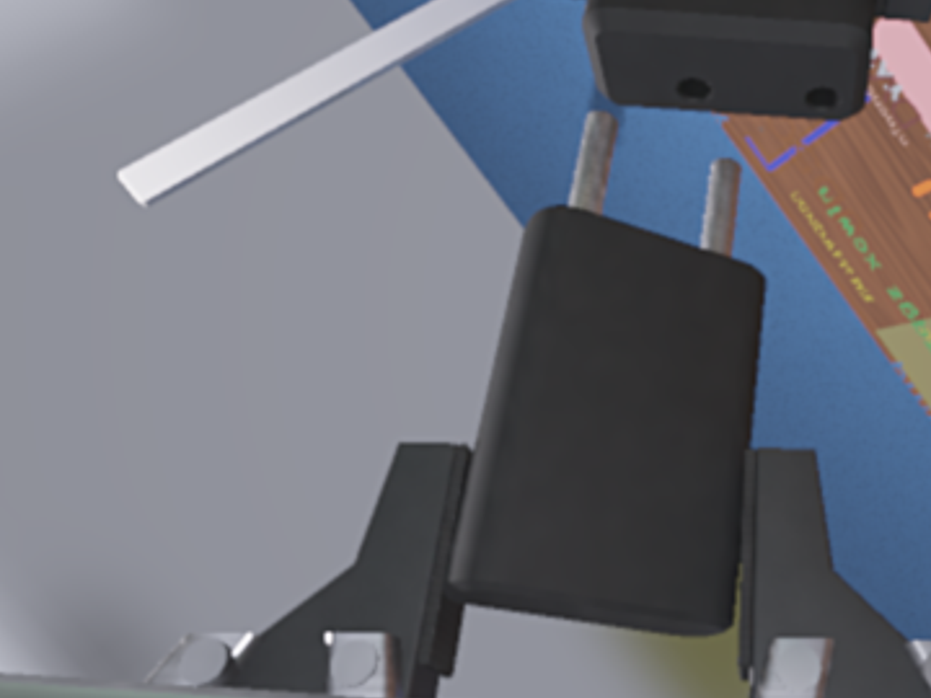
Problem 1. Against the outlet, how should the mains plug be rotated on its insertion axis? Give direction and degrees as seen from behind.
Anticlockwise 27°
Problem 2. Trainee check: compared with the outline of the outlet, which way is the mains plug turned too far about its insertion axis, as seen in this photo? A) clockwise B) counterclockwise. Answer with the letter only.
A
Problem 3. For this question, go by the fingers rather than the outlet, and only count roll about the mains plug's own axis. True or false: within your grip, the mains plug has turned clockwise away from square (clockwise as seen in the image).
True
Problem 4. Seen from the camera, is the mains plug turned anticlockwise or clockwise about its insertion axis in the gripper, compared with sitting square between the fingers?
Clockwise
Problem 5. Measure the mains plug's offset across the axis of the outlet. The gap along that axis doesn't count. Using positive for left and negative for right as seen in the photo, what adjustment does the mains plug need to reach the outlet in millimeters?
-12.1 mm
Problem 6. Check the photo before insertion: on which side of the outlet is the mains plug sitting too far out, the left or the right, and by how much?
The left, 12.1 mm
